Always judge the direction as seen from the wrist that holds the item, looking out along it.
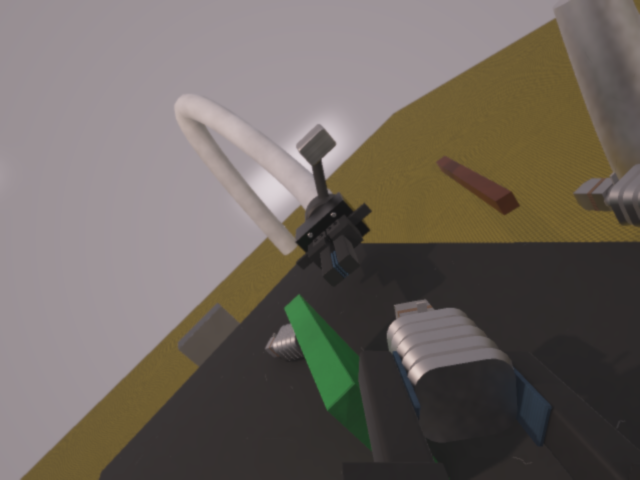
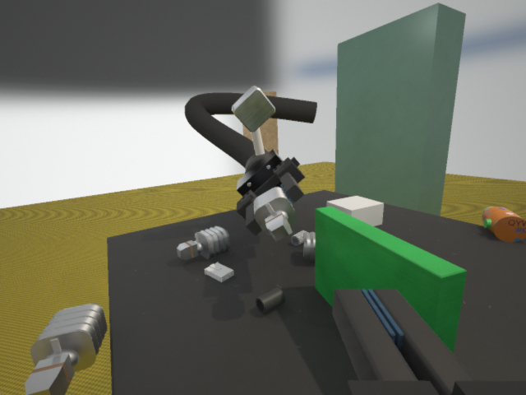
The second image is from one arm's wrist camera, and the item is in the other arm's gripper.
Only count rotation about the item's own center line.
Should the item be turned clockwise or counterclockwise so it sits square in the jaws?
clockwise
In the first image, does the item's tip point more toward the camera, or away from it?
away
